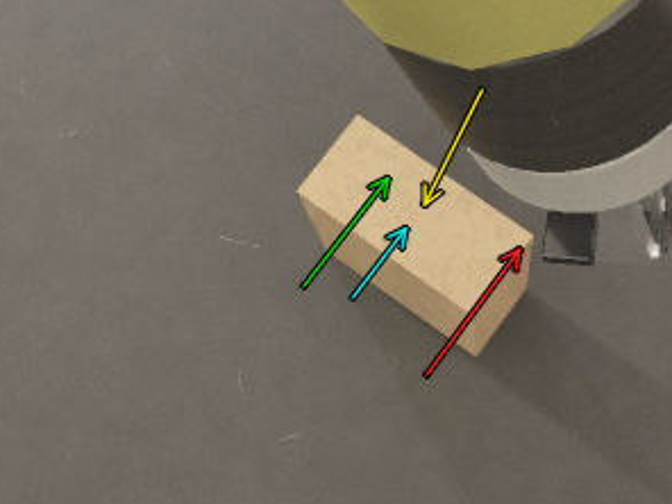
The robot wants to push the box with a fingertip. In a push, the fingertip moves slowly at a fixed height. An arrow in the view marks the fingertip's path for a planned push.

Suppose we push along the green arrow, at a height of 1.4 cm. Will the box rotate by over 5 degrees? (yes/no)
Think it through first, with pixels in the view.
The push goes from [303, 286] to [388, 178].
In the view, it goes mostly up.
The center of mass is at [420, 244]. Projected to the push's height, it's at [424, 260].
The push's line passes left of the center of mass.
Pushing up, left of the center of mass, turns it clockwise.
Answer: yes
